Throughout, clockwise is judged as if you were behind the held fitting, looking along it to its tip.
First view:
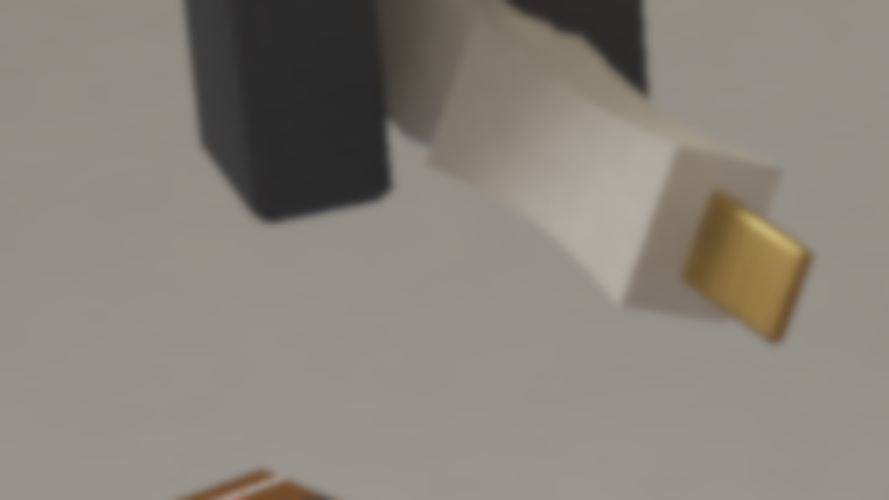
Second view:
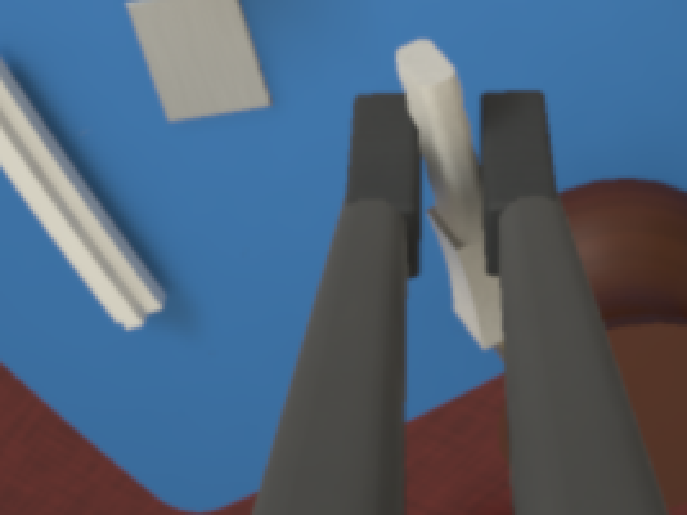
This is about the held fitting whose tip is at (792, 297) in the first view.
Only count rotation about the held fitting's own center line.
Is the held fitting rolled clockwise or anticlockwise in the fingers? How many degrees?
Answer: 26° anticlockwise
